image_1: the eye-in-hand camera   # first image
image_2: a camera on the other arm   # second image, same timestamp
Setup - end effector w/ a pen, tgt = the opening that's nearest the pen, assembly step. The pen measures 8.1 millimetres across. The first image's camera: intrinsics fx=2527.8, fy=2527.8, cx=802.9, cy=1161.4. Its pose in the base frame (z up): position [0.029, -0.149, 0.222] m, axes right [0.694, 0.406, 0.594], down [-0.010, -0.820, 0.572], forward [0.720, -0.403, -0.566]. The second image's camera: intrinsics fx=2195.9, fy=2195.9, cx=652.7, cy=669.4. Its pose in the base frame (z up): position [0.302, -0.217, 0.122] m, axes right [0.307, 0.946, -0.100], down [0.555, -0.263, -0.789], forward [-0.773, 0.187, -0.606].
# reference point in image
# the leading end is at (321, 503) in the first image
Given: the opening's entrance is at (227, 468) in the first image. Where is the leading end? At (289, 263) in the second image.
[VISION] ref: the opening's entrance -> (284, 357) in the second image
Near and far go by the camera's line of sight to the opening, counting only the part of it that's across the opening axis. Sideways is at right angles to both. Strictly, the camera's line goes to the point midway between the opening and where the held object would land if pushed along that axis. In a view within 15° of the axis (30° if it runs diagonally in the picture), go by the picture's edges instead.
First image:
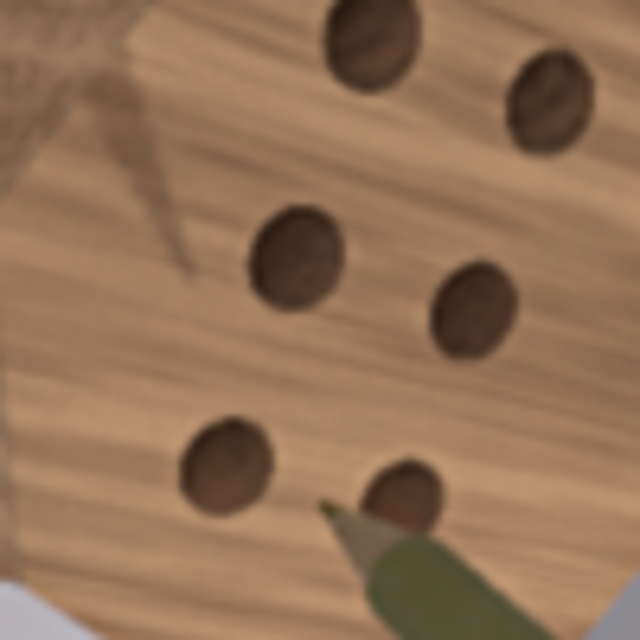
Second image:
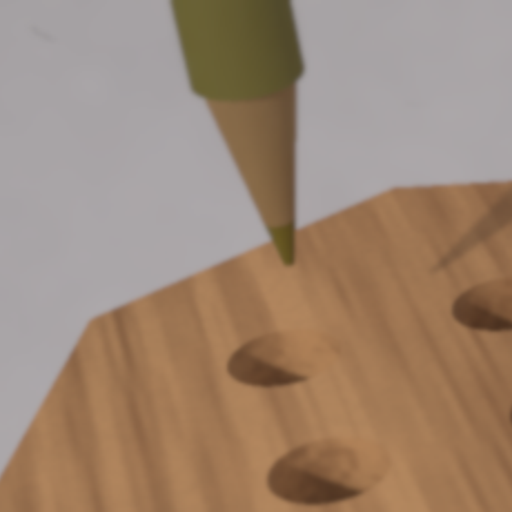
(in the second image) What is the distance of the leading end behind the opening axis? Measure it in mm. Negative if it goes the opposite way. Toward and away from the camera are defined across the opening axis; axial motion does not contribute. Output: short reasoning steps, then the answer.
The second image: leading end at (289, 263), opening at (284, 357)
The first image: leading end at (321, 503), opening at (227, 468)
Let g be the gap along the axis, d the offset away from the second image's camera, and s the offset to the right in the second image
s ≈ 1.9 mm
In the second image it looks 6.6 mm out along the axis: 0.88 g + 0.47 d = 6.6
In the first image it looks 7.4 mm out along the axis: 0.59 g - 0.75 d - 0.29 s = 7.4
Solving: g = 9.3 mm, d = -3.3 mm
=> -3.3

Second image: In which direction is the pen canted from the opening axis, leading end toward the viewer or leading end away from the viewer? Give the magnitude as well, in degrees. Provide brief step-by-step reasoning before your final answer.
Leading end at (289, 263)
10 mm back along its center line: (261, 137)
If it were straight, that would be at (261, 137)
The difference has a component of 0.0 px away from the viewer
At about 5.54 px/mm, that's 0.0 / 5.54 = 0.0 mm
Its tail end leans asin(0.0 / 10) = 0° that way
=> 0°

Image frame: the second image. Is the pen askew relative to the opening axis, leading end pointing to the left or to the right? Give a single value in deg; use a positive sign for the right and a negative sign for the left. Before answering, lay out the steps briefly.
Leading end at (289, 263)
10 mm back along its center line: (261, 137)
If it were straight, that would be at (261, 137)
The difference has a component of 0.0 px to the left
At about 14.16 px/mm, that's 0.0 / 14.16 = 0.0 mm
Its tail end leans asin(0.0 / 10) = 0° that way
=> 0

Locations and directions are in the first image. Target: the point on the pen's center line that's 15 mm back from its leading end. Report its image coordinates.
(414, 584)

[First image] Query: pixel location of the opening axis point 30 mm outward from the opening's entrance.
(408, 630)

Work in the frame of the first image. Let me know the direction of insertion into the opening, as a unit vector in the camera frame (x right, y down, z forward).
[-0.59, -0.57, 0.57]

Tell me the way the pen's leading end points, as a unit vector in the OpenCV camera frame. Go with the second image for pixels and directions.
[0.10, 0.79, 0.61]

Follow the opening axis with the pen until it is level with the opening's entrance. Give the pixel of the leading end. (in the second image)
(313, 372)

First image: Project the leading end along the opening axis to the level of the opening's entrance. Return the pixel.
(268, 457)

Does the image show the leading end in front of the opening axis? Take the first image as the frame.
No

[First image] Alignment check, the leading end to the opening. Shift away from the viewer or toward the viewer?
Toward
